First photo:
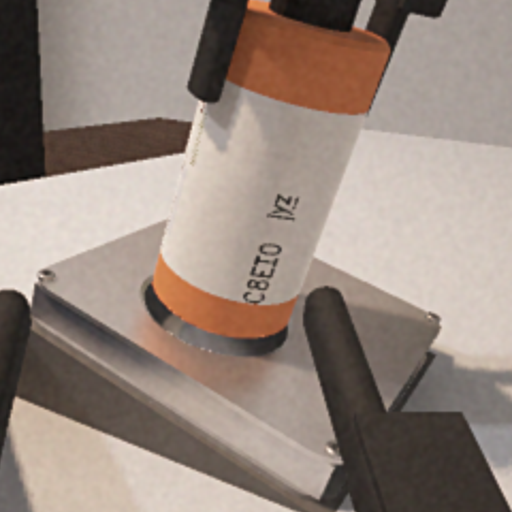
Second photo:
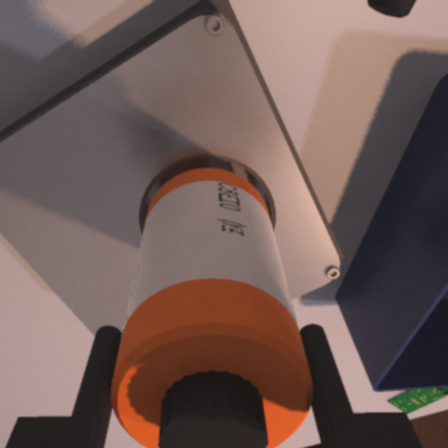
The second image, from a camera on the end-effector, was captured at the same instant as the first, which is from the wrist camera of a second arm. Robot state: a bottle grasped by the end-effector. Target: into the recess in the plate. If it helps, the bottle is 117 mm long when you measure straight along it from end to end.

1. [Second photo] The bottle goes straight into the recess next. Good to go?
Yes. It's lined up and straight, so slide it straight in.
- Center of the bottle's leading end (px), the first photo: (220,299)
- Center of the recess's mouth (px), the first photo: (217,308)
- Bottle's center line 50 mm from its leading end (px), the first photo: (258,179)
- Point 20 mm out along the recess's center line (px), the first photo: (231,263)
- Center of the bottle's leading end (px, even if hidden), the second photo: (207,225)
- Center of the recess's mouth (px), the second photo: (207,221)
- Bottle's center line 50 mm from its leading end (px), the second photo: (209,289)
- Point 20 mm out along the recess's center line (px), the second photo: (208,243)
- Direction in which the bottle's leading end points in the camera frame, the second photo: [-0.02, -0.59, 0.81]
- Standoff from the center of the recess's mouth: 4.2 mm
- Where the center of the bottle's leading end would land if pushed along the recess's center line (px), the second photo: (207,221)
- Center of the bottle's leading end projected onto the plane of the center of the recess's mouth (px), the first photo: (217,308)
